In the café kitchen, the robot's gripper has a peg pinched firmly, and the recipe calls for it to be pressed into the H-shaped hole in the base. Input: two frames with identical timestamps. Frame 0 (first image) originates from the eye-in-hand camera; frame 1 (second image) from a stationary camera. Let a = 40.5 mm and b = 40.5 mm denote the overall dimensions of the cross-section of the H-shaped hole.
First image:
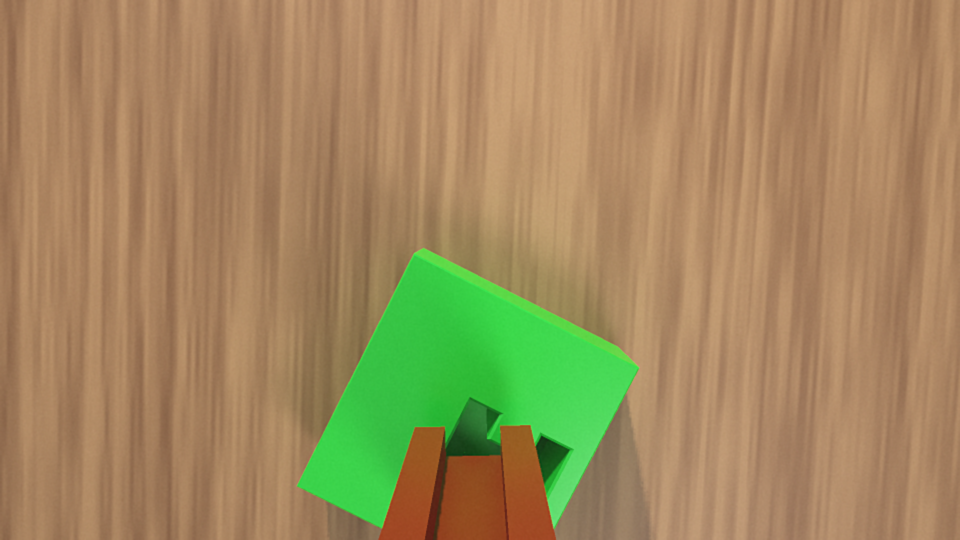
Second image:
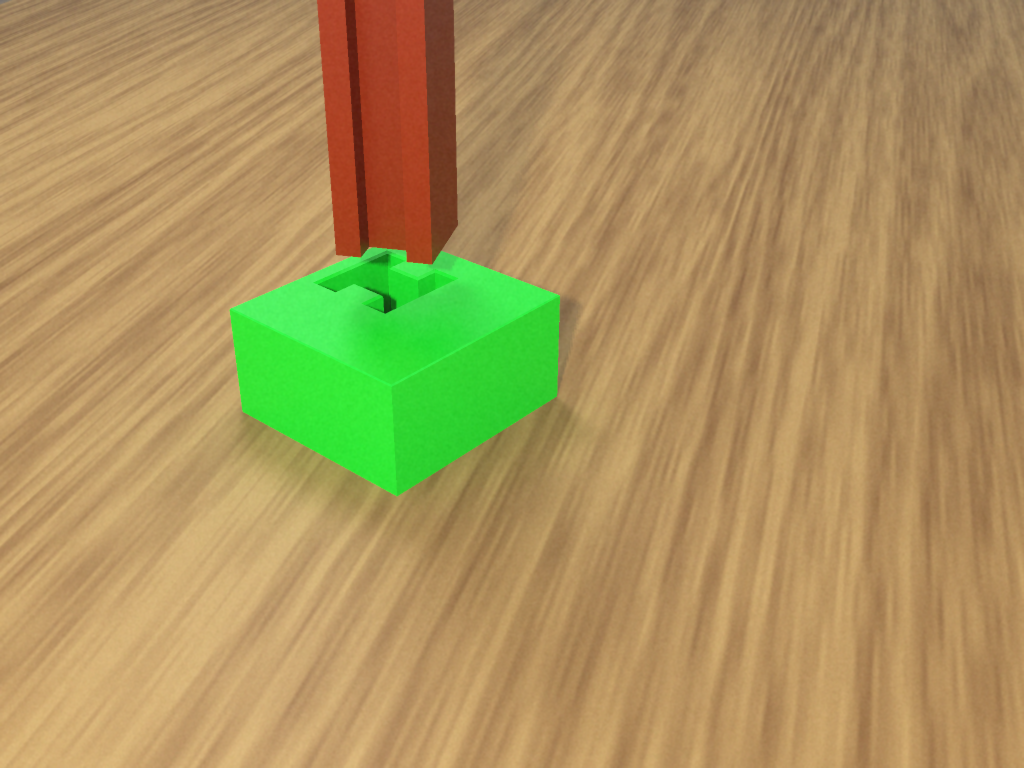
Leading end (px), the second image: [398, 239]
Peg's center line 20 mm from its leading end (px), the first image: [473, 503]

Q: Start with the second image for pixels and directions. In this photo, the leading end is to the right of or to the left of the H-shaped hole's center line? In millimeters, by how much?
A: 5.8 mm right

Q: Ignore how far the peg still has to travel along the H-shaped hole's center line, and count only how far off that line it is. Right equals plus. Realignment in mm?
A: -5.8 mm

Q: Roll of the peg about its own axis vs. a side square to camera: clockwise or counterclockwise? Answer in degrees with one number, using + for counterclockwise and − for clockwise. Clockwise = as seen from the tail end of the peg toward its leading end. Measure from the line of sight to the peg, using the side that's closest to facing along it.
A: -18
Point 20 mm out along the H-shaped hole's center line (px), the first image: [496, 493]

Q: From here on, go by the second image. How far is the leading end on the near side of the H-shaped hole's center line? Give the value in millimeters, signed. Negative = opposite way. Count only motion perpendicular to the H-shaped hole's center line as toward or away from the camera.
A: 6.0

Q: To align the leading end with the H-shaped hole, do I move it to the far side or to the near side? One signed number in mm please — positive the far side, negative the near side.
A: 6.0
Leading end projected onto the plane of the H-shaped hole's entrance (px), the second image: [400, 286]
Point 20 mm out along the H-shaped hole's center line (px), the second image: [383, 235]
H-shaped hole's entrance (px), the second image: [386, 280]
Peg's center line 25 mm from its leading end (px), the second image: [395, 180]
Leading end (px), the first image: [473, 482]
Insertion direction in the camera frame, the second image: [0.00, 0.86, 0.51]

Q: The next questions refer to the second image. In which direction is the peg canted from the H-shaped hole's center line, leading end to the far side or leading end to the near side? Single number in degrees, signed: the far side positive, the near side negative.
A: 0
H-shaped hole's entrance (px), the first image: [495, 474]
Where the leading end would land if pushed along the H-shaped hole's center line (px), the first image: [474, 464]

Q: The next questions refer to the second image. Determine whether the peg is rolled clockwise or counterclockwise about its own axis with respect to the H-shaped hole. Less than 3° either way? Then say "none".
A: Counterclockwise

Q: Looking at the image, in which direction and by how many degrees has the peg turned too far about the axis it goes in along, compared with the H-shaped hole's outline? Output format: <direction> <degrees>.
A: counterclockwise 28

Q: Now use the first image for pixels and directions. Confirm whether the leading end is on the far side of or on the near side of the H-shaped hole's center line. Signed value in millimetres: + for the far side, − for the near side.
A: -3.8
